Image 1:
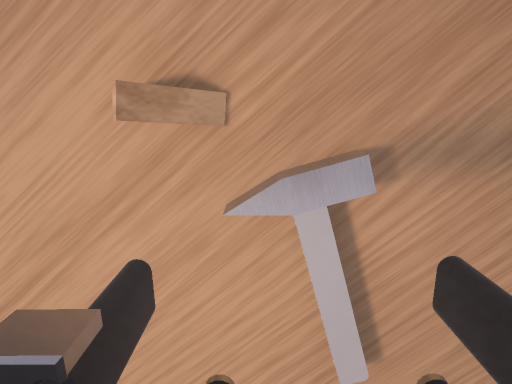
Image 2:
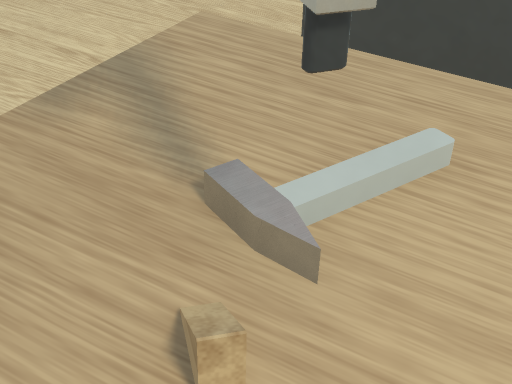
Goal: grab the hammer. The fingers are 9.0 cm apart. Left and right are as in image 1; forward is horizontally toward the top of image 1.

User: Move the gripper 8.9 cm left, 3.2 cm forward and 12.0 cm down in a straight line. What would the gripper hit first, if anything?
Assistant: Nothing
